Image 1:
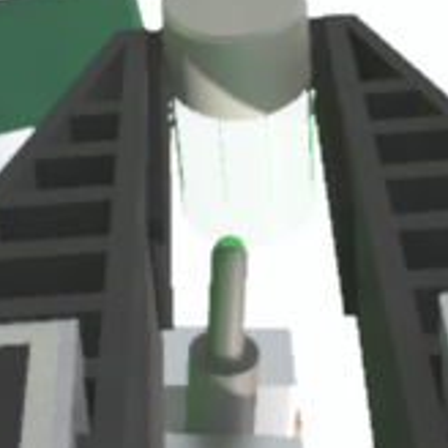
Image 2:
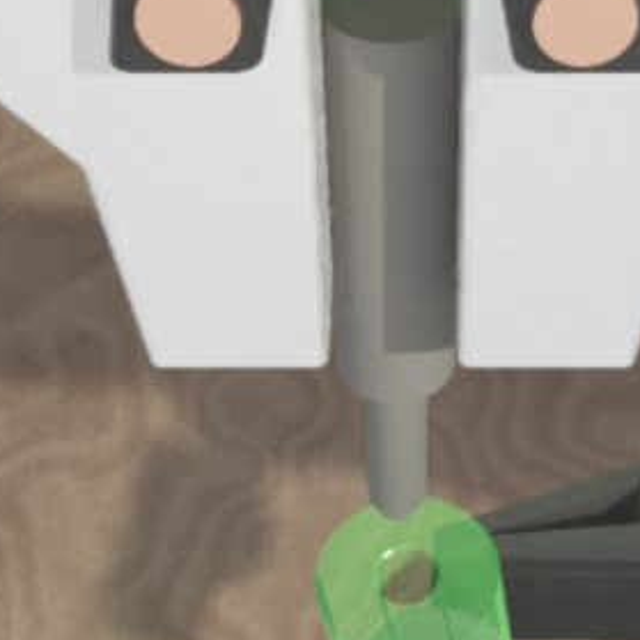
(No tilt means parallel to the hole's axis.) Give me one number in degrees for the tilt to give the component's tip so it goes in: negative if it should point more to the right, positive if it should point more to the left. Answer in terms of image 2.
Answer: -8°
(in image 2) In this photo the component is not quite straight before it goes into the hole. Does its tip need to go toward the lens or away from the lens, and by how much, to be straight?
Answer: Away from the lens, 5°
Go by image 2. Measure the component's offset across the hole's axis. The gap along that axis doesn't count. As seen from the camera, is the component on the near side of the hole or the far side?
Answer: far
